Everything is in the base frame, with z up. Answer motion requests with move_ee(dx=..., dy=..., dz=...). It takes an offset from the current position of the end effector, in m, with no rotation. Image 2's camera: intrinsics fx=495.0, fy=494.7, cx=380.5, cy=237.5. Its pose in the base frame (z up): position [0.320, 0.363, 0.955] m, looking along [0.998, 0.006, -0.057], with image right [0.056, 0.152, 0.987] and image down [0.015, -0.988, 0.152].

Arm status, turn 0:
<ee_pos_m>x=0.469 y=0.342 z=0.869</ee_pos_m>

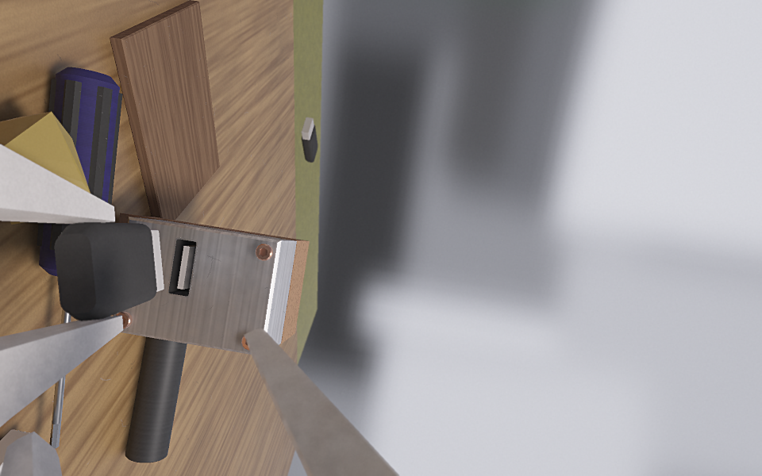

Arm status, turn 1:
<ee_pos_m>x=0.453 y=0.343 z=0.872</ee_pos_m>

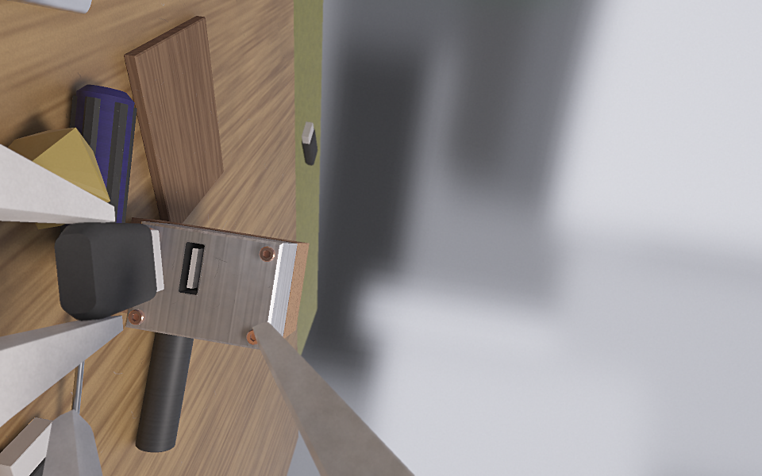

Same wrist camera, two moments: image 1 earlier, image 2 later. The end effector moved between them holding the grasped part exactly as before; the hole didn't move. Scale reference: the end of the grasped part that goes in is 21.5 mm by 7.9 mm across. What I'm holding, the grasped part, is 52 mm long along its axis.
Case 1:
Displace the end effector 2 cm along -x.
move_ee(dx=-0.020, dy=0.000, dz=0.000)

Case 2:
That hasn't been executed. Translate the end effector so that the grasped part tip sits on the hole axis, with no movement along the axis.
move_ee(dx=0.000, dy=-0.004, dz=0.000)
